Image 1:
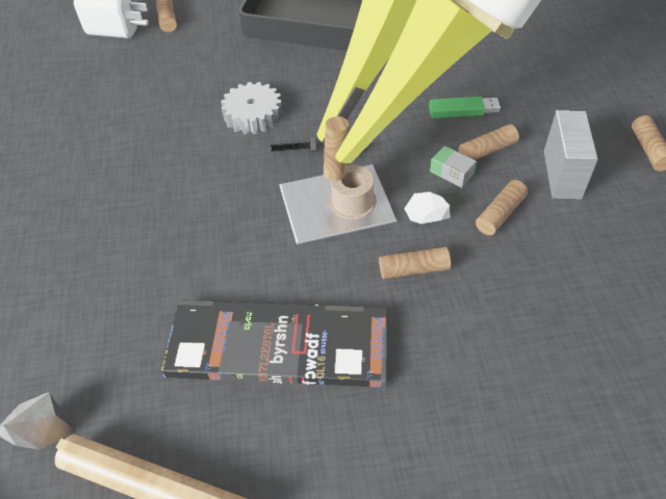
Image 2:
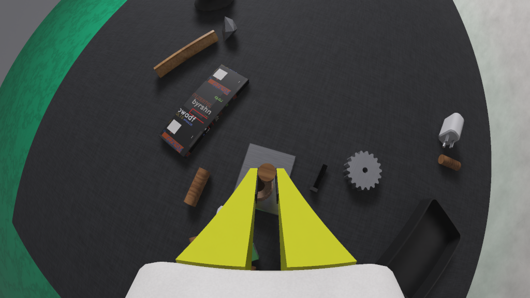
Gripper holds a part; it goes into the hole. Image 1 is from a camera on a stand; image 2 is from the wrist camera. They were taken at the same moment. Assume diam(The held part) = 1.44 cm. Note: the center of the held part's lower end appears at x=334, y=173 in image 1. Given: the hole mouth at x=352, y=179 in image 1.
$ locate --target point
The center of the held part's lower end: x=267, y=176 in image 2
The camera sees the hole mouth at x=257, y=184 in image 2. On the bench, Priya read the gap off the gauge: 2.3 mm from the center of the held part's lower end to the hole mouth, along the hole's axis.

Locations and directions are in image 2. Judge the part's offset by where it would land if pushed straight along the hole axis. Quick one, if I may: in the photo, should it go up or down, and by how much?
Down, 8 mm
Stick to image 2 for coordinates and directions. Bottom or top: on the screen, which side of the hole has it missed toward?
top
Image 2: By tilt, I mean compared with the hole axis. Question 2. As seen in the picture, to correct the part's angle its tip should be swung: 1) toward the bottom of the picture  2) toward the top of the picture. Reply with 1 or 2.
1
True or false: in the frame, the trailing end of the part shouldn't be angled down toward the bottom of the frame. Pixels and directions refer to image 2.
True
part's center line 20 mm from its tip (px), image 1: x=335, y=150
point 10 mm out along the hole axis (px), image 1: x=352, y=169
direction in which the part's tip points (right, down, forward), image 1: [-0.04, 0.64, 0.77]
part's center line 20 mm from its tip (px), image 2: x=267, y=174
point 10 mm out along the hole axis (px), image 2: x=257, y=183
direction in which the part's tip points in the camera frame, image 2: [0.01, 0.20, 0.98]
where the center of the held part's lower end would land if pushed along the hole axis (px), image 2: x=267, y=176
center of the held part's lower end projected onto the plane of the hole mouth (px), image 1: x=334, y=176
